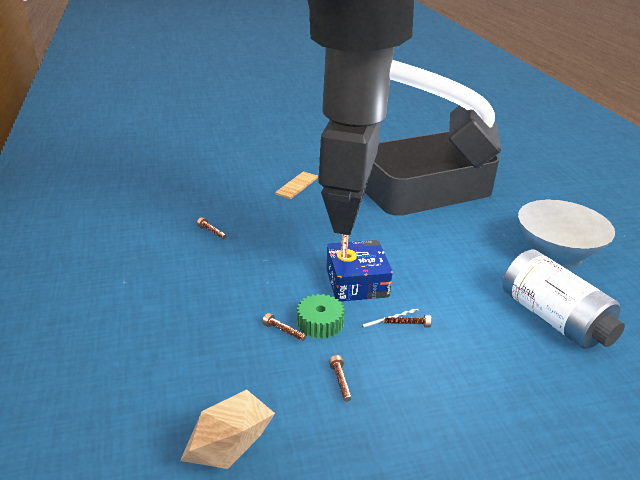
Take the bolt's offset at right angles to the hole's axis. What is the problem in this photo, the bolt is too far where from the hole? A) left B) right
A

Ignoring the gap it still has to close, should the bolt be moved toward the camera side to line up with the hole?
No
